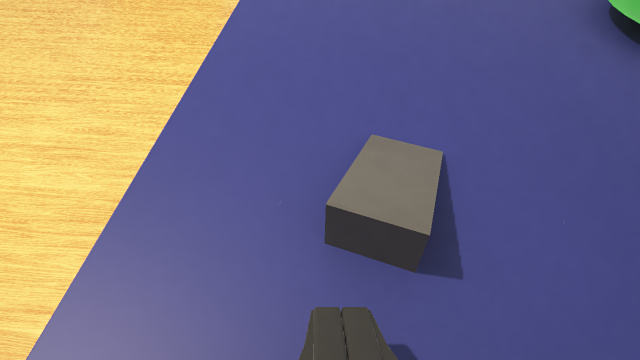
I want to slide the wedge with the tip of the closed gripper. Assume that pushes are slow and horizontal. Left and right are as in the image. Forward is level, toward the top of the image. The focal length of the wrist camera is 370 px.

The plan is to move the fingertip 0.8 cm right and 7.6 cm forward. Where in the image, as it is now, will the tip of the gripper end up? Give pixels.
[349, 185]

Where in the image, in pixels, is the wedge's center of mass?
[387, 197]

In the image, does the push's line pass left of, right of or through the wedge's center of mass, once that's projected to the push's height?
Left of it

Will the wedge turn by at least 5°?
Yes.
